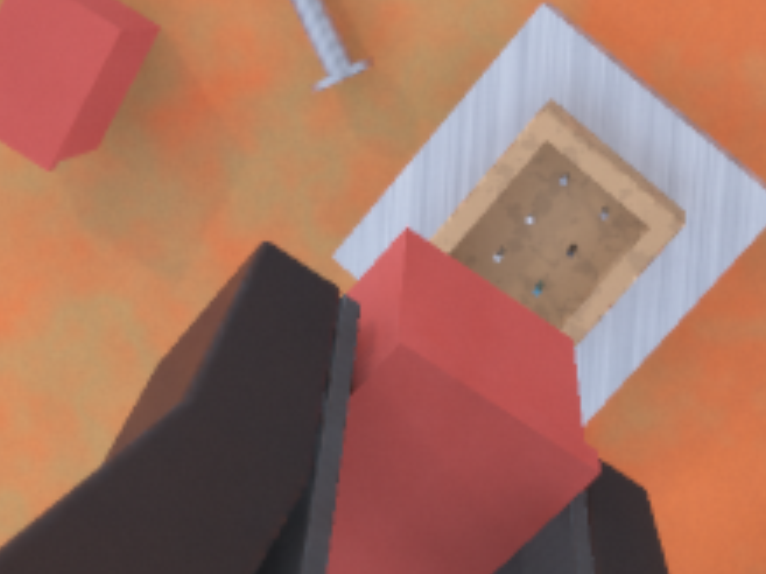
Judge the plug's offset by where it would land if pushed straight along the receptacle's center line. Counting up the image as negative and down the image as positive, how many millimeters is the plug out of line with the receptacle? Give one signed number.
-4.6 mm
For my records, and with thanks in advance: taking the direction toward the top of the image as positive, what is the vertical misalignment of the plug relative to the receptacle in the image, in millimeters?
+4.6 mm
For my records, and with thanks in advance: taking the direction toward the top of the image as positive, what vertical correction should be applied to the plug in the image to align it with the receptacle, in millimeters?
-4.6 mm
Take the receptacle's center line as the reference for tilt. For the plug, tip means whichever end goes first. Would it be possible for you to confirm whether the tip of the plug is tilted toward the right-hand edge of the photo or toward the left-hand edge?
It is tilted toward the left-hand edge.
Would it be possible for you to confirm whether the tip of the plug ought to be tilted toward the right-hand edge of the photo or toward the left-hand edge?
It ought to be tilted toward the right-hand edge.
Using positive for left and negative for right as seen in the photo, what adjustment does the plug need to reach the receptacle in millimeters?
-2.8 mm
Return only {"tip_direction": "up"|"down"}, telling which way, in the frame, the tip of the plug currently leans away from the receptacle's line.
{"tip_direction": "up"}
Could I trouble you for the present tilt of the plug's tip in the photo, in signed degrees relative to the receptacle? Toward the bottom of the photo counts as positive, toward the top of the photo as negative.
-19.1°
